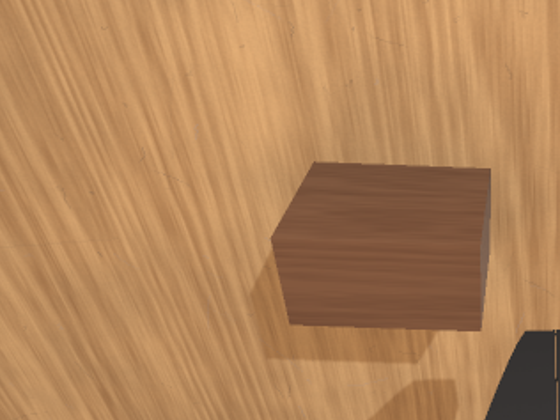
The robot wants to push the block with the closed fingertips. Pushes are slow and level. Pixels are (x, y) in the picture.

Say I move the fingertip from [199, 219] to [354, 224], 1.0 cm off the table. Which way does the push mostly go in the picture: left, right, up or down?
right

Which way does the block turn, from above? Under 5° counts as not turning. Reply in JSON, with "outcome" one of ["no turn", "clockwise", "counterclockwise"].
{"outcome": "no turn"}
